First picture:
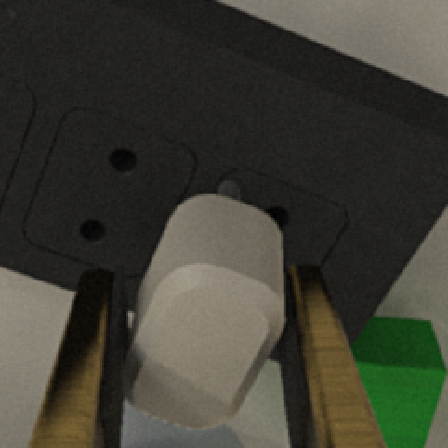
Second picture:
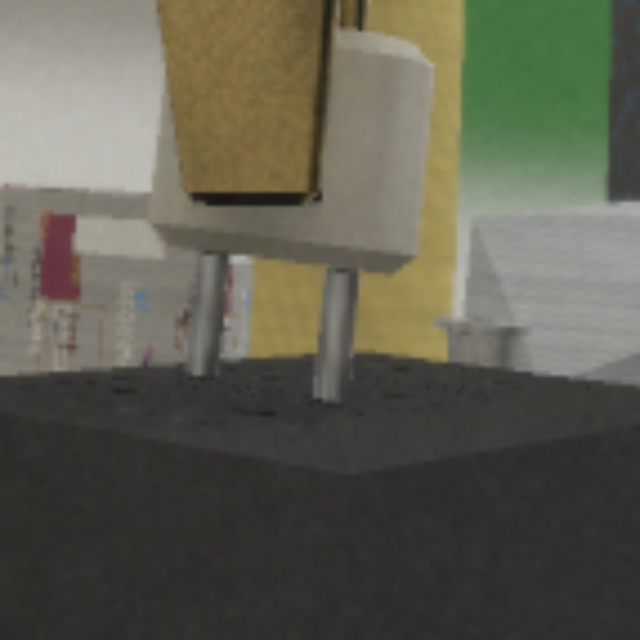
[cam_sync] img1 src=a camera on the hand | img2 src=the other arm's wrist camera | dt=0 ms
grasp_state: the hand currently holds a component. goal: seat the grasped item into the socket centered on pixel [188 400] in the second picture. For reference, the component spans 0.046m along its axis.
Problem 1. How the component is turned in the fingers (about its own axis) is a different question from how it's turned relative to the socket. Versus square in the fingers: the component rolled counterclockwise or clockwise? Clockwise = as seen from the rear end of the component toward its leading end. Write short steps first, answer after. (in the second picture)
Across its leading end, its midline runs from [187, 376] to [344, 406]
Square in the fingers, that would run from [175, 377] to [355, 405]
So it's rolled about 23° clockwise
Answer: Clockwise
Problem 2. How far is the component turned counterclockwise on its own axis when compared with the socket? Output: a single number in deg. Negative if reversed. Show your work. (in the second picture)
Across its leading end, its midline runs from [187, 376] to [344, 406]
Matched to the socket, that would run from [189, 376] to [343, 406]
So it's rolled about 2° counterclockwise
Answer: +2
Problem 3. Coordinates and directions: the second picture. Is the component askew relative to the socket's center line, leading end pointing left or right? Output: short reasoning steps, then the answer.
Leading end at [263, 390]
20 mm back along its center line: [279, 235]
If it were straight, that would be at [270, 235]
The difference has a component of 9.9 px right
At about 7.83 px/mm, that's 9.9 / 7.83 = 1.3 mm
Its rear end leans asin(1.3 / 20) = 4° that way, so its leading end points left
Answer: Left
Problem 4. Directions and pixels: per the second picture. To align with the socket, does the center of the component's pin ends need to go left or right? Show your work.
Leading end at [263, 390], socket at [188, 400]
Gap along the axis ≈ 1.0 mm
Pushed straight in, it lands at [263, 399]
Its miss has a component of 74.2 px right
Scale that way ≈ 7.99 px/mm
Offset = 74.2 / 7.99 = 9.3 mm
Answer: Left
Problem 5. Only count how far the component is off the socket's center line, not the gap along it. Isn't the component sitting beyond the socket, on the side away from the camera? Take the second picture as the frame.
Yes
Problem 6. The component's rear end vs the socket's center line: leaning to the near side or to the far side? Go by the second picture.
Far side
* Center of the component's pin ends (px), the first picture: [212, 224]
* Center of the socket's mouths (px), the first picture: [256, 252]
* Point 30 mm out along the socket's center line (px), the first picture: [262, 342]
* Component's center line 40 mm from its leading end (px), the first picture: [200, 338]
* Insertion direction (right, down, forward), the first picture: [0.03, -0.52, 0.85]
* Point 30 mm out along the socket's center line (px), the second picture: [199, 161]
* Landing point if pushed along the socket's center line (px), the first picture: [212, 222]
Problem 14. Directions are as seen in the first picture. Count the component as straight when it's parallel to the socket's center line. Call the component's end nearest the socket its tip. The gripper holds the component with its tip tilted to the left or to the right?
The tip is tilted to the right.
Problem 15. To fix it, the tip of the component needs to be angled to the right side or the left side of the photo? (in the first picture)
It needs to be angled to the left side.
